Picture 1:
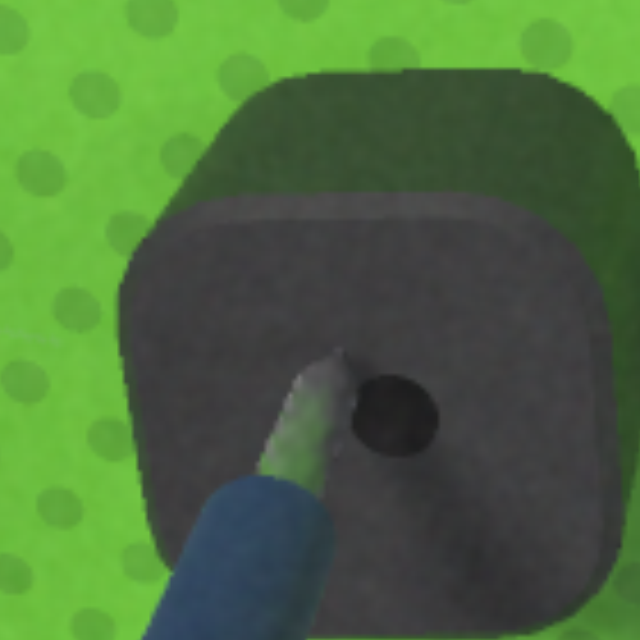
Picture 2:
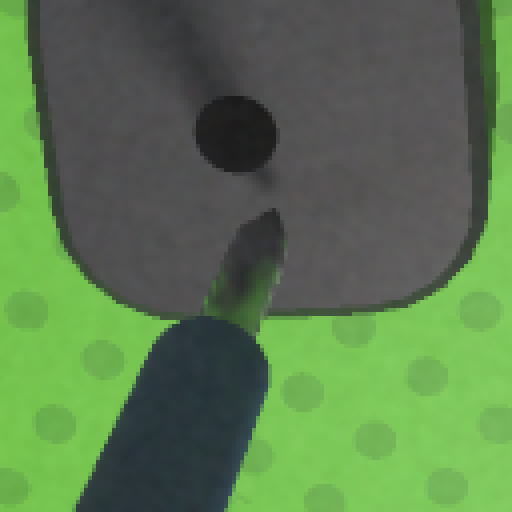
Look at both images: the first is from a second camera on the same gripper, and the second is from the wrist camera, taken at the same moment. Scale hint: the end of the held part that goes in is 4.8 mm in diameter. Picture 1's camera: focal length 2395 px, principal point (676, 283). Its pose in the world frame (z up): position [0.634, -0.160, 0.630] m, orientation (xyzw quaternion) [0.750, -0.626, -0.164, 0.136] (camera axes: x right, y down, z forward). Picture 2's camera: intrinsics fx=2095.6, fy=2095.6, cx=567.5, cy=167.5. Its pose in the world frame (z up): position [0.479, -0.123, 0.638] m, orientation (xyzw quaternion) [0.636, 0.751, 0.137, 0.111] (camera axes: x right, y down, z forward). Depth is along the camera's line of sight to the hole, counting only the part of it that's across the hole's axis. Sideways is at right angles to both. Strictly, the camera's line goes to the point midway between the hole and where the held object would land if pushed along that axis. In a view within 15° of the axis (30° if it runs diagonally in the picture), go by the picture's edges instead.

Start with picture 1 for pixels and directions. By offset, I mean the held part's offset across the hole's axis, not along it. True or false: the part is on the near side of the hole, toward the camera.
True
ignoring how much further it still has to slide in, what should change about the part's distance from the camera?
make it farther
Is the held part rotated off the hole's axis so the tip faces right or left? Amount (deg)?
left, 1 deg
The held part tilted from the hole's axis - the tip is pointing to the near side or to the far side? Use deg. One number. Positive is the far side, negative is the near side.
3
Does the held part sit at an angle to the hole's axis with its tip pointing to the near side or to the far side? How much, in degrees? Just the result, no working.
far side, 3 deg
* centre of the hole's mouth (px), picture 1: (393, 416)
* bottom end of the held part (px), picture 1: (341, 353)
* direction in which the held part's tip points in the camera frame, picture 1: [0.03, -0.38, 0.92]
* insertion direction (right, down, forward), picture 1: [0.08, -0.41, 0.91]
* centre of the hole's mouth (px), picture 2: (236, 134)
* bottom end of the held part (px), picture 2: (274, 212)
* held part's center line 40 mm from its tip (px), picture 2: (180, 441)
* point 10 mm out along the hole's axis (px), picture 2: (218, 174)
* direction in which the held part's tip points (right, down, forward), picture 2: [0.03, -0.38, 0.92]
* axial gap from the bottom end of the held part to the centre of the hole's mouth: 2.1 mm
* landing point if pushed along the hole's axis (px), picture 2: (277, 203)
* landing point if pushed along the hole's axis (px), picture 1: (347, 341)
